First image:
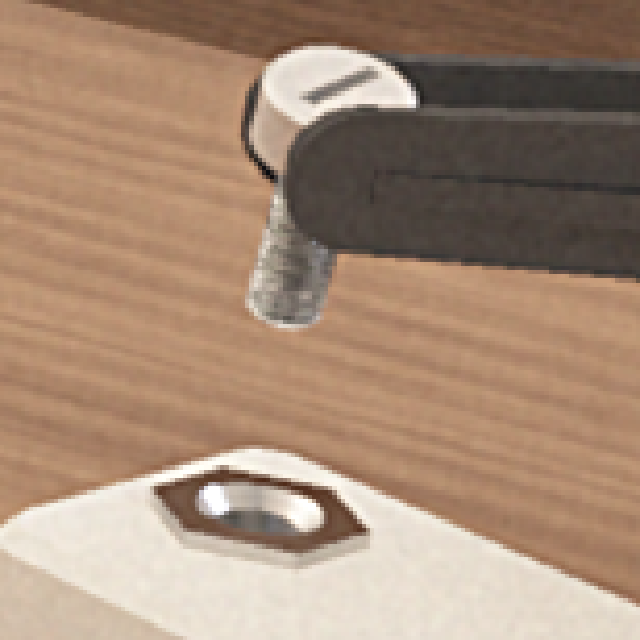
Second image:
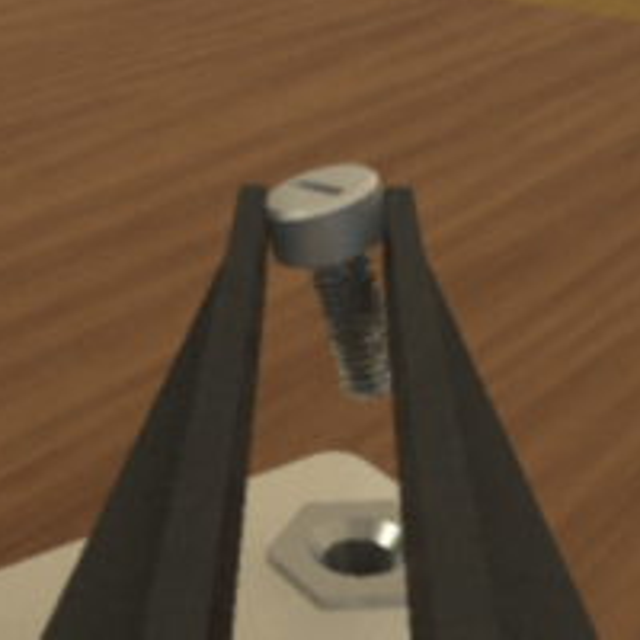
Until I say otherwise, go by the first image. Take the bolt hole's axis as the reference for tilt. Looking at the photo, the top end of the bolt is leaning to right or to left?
right
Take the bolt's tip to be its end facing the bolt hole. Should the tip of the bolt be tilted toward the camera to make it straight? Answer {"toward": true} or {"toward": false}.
{"toward": true}
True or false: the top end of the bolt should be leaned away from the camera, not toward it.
True
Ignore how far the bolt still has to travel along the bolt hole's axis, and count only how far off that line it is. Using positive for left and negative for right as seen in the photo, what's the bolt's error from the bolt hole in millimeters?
+1 mm
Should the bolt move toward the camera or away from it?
toward
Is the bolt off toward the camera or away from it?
away
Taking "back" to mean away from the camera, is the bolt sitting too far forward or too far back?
too far back
